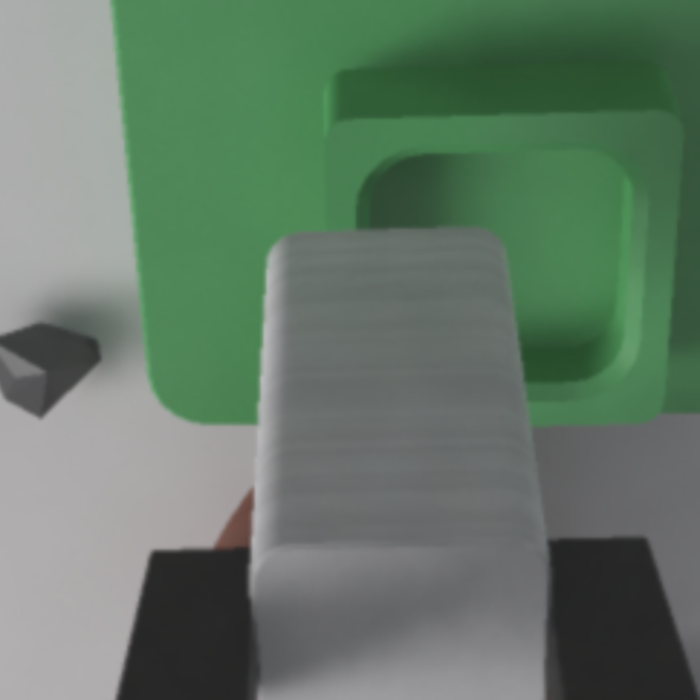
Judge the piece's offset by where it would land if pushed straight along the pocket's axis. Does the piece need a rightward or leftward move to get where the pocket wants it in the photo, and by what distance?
Rightward, 13.2 mm

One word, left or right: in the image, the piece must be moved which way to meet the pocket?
right

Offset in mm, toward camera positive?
6.9 mm
